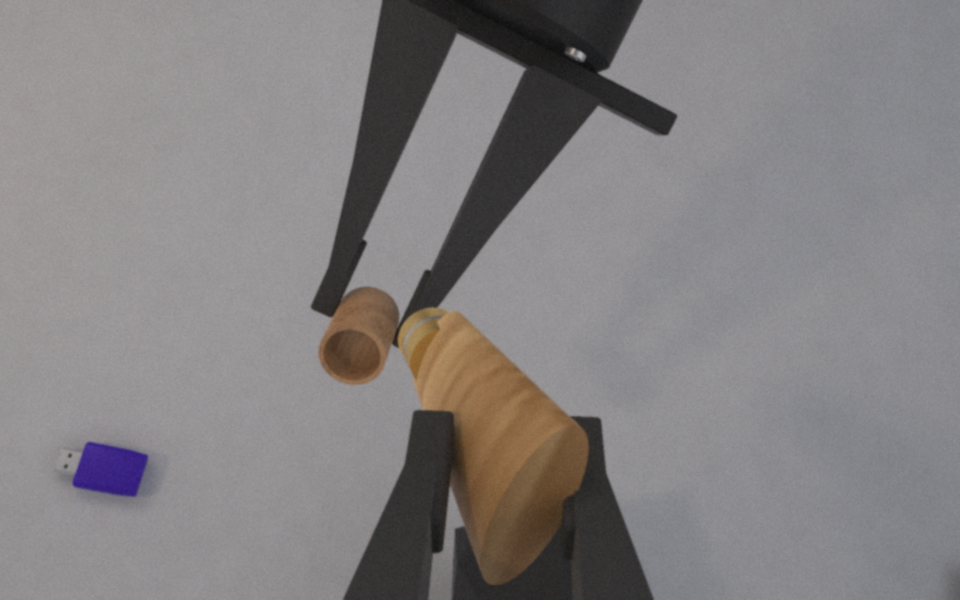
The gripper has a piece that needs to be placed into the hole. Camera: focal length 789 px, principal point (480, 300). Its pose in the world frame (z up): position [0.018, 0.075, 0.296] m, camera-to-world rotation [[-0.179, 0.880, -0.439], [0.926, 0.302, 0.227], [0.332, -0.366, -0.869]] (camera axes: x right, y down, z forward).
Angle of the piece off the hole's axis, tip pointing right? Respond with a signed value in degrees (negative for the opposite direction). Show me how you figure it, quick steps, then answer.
Tip at (428, 335)
50 mm back along its center line: (520, 486)
If it were straight, that would be at (389, 495)
The difference has a component of 122.4 px right
At about 6.95 px/mm, that's 122.4 / 6.95 = 17.6 mm
Its back end leans asin(17.6 / 50) = 21° that way, so its tip points left
Answer: -21
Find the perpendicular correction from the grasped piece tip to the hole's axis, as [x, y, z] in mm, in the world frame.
[16.9, -13.2, -23.4]
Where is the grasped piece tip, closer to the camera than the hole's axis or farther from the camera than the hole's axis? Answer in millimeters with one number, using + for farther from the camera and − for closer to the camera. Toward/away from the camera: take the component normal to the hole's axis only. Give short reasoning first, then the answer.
Tip at (428, 335), hole at (352, 355)
Gap along the axis ≈ 31.3 mm
Pushed straight in, it lands at (443, 275)
Its miss has a component of 104.6 px closer to the camera
Scale that way ≈ 3.7 px/mm
Offset = 104.6 / 3.7 = 28.3 mm
Answer: -28.3
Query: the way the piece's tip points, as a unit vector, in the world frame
[-0.67, -0.22, -0.71]
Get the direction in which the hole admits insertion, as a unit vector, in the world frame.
[-0.77, 0.13, -0.63]
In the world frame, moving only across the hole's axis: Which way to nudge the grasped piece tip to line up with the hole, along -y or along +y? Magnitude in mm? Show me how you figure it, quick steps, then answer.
Move right ≈ -14.5 mm, along [0.07, 0.99, 0.11]
Move farther from the camera ≈ 28.2 mm, along [0.64, 0.04, -0.77]
y: -14.5 × 0.99 + 28.2 × 0.04 = -13.2 mm
Answer: -y, 13.2 mm
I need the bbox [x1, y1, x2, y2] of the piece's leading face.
[398, 308, 457, 362]
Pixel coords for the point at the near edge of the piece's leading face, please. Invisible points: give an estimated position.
(437, 308)
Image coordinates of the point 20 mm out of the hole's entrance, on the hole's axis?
(334, 397)
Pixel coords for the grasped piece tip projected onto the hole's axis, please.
(322, 425)
